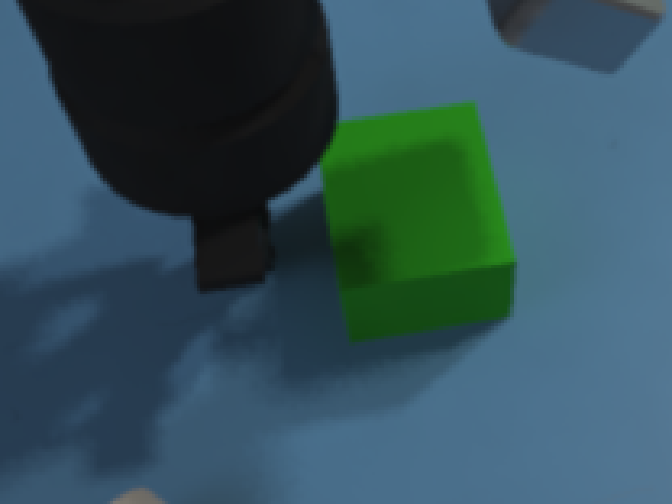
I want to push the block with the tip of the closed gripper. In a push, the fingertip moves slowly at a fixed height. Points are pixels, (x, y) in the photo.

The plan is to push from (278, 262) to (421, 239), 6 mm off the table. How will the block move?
It slides along with almost no turn.
